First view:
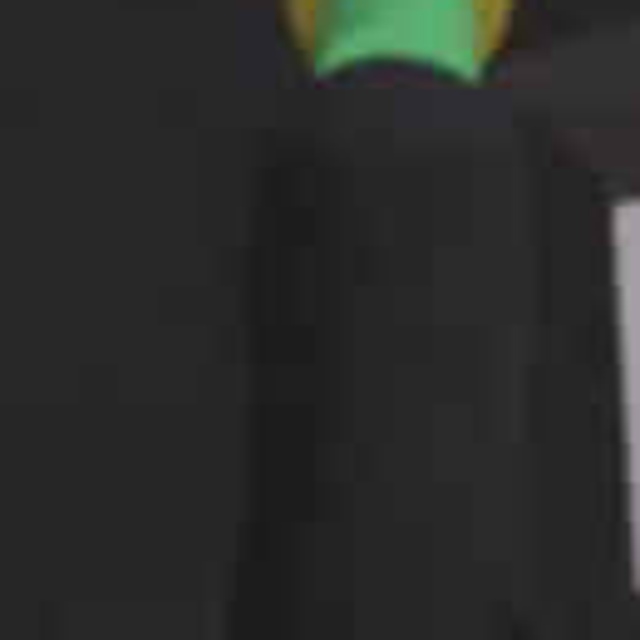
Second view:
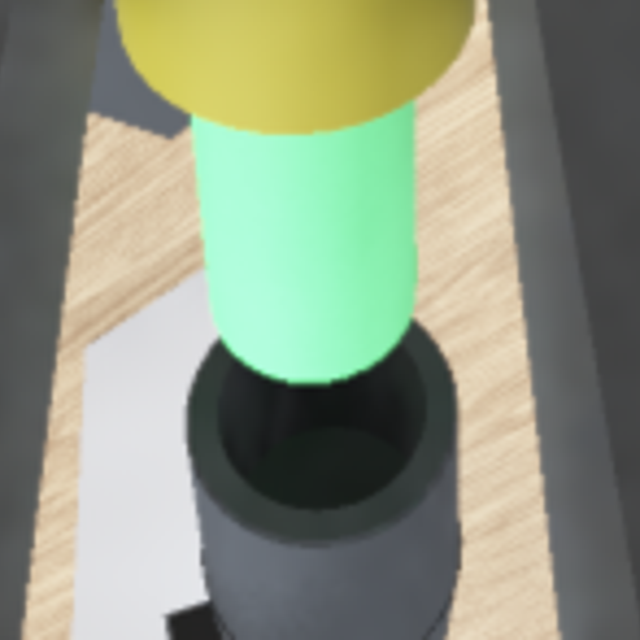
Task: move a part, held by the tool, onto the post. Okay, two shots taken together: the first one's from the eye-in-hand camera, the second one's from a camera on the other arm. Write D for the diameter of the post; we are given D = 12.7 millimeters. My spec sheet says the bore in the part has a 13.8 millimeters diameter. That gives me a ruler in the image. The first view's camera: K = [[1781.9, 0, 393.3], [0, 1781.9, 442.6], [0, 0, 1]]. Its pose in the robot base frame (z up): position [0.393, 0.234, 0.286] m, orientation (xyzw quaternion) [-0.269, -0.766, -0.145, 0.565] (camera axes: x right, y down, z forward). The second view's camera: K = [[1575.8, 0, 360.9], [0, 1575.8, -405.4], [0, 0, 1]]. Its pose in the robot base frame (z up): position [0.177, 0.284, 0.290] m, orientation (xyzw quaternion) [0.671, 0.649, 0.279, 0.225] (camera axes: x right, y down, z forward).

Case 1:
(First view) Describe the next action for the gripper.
It's lined up and straight, so guide it straight on.
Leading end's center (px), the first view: x=391, y=175
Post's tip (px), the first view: x=394, y=104
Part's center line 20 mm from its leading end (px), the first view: x=387, y=320
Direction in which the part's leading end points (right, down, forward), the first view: [0.01, -0.56, 0.83]
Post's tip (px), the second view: x=313, y=285
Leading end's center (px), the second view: x=321, y=405
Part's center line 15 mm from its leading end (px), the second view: x=331, y=536
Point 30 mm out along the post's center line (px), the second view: x=327, y=561
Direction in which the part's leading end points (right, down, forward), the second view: [-0.03, -0.87, -0.50]
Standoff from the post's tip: 12.2 mm
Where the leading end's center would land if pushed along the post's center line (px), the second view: x=315, y=283
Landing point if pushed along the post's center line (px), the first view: x=393, y=106
